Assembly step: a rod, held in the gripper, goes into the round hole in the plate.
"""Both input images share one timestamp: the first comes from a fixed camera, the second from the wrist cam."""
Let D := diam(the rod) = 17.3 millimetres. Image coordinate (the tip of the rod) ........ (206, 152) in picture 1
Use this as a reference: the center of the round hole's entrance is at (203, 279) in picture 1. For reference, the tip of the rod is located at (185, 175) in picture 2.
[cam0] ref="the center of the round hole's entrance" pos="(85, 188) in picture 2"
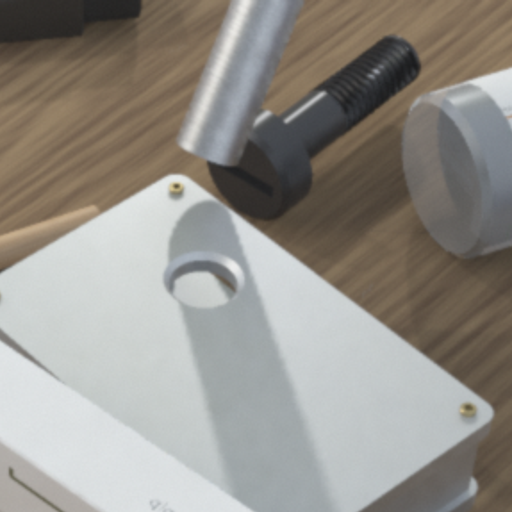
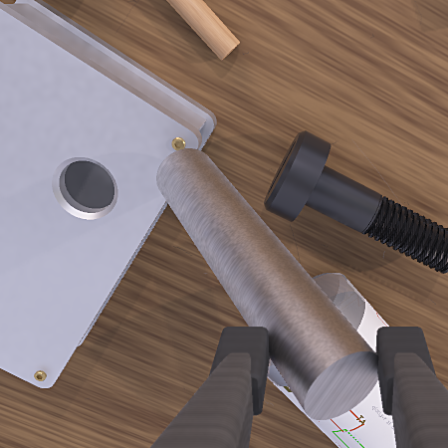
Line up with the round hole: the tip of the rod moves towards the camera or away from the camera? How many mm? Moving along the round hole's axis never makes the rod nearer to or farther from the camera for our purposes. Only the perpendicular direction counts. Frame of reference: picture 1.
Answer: Towards, 36 mm
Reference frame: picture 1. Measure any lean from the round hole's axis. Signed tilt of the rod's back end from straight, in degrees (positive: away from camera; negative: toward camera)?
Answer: +28.7°
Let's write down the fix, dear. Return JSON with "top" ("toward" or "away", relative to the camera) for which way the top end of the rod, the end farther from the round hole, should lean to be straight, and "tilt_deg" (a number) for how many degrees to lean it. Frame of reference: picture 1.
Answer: {"top": "toward", "tilt_deg": 28.7}
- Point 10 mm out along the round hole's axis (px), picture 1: (205, 250)
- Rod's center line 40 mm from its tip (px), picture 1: (265, 7)
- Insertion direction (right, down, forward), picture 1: [0.02, 0.66, 0.75]
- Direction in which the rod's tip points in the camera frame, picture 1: [-0.34, 0.87, 0.36]
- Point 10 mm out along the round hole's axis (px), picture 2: (72, 199)
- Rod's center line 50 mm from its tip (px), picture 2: (259, 273)
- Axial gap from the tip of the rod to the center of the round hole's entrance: 11 mm
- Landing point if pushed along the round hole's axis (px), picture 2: (193, 165)
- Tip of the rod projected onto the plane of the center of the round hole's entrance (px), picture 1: (204, 184)
